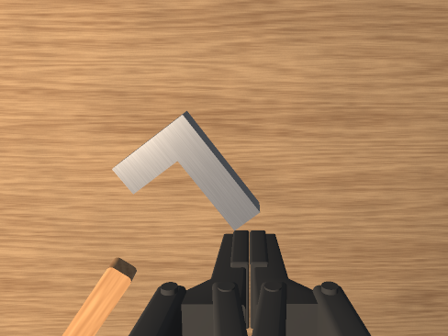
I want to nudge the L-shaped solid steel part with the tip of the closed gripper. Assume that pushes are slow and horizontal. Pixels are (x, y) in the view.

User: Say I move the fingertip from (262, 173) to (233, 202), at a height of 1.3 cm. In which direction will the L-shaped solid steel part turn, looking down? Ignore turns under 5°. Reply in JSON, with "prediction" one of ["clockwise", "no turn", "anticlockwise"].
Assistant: {"prediction": "clockwise"}
